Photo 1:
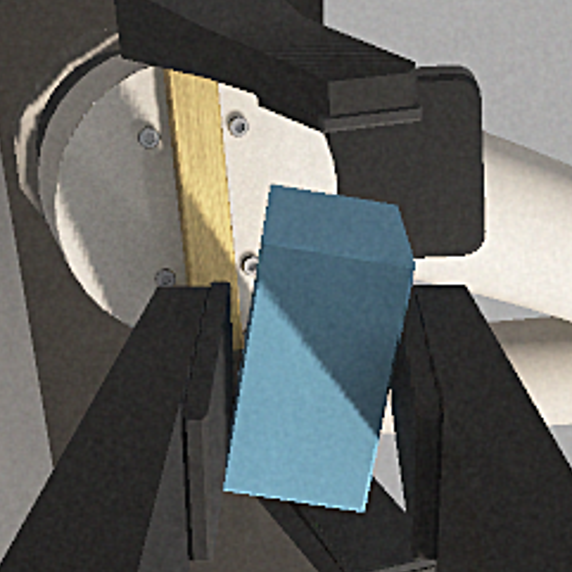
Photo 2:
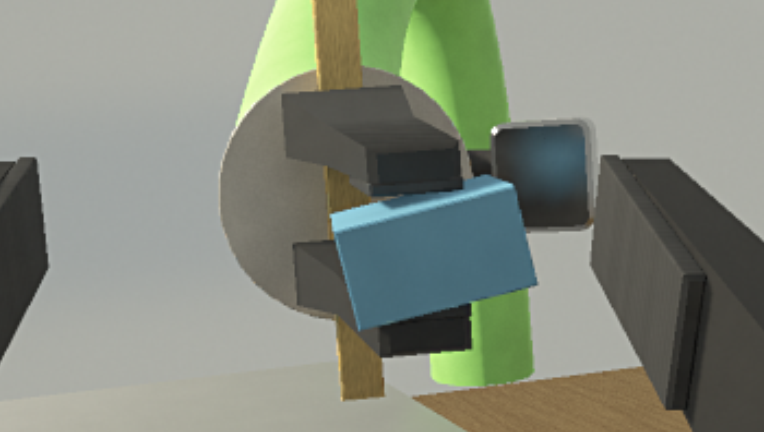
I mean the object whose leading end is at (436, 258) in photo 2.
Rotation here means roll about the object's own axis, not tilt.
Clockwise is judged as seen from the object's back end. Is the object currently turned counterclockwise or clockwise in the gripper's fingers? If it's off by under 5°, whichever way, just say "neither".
Clockwise
